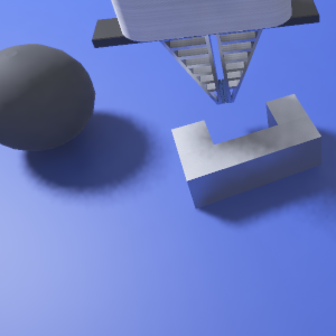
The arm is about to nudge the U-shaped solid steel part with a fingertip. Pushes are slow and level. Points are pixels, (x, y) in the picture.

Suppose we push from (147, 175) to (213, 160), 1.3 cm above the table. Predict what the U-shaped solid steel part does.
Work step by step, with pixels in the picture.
In the picture, it goes mostly right.
The center of mass is at (250, 151).
The push's line passes through the center of mass.
Pushing right, through the center of mass, slides it with almost no turn.
Answer: It slides along with almost no turn.
